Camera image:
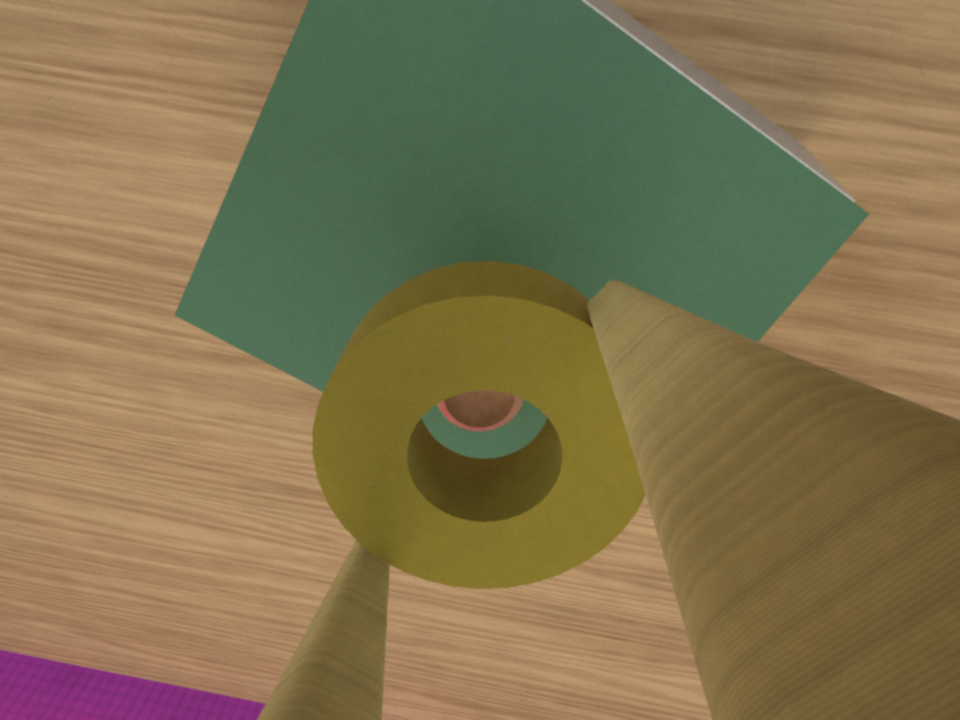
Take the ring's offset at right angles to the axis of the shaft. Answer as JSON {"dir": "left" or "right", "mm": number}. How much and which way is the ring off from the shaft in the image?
{"dir": "right", "mm": 1}
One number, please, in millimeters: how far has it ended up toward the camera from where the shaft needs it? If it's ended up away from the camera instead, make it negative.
-1 mm
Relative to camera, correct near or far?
Near
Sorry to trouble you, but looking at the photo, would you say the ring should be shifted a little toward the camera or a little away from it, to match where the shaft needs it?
toward
